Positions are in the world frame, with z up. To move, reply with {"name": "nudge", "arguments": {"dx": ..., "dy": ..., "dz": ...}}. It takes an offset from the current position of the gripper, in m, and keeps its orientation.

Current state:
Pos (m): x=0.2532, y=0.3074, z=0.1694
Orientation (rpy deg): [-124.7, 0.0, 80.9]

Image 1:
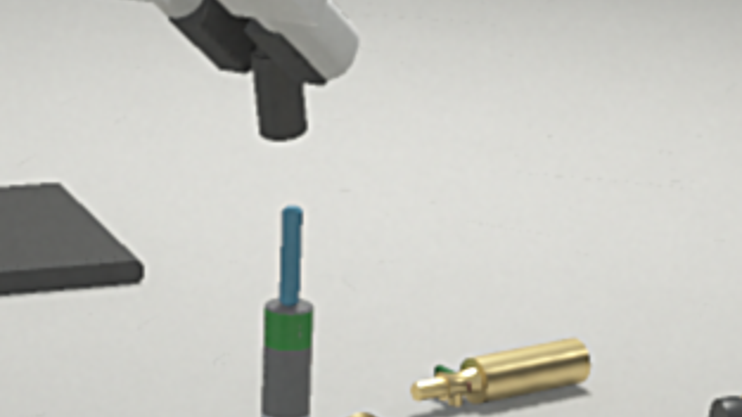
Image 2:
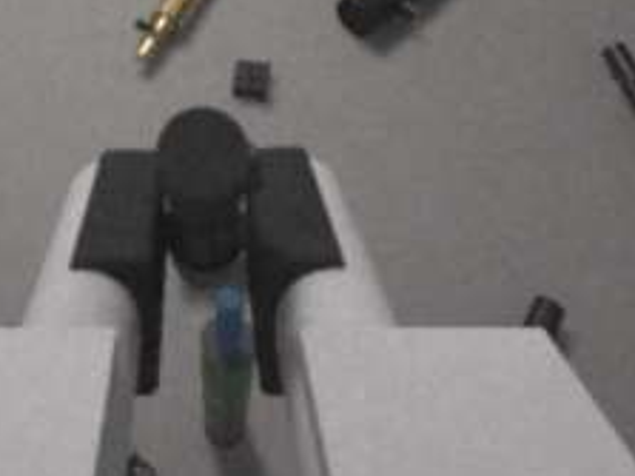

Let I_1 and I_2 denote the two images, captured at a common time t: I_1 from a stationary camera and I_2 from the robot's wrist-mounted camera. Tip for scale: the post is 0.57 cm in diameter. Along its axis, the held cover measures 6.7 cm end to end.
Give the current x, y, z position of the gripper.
x=0.2532, y=0.3074, z=0.1694
